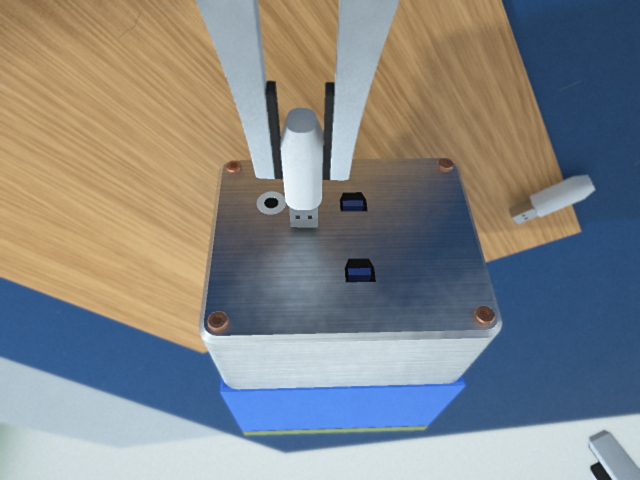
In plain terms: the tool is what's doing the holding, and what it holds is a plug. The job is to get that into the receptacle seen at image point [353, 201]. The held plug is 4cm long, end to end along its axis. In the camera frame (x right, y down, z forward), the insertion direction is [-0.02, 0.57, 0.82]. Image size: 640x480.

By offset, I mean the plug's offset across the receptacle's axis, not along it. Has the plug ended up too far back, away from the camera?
No
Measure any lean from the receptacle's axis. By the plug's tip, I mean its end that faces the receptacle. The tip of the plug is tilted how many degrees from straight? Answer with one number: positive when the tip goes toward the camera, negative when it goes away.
-4°
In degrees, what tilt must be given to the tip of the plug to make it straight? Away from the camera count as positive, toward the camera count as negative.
-4°
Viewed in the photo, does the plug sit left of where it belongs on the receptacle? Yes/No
Yes
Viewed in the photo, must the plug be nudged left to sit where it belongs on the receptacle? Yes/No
No
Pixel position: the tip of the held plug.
(304, 217)
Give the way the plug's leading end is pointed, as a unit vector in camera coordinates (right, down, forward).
[-0.01, 0.51, 0.86]
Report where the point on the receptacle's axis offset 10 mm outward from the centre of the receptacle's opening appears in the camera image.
(355, 180)
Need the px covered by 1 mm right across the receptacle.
3.2
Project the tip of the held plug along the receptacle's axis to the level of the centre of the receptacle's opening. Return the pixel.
(304, 221)
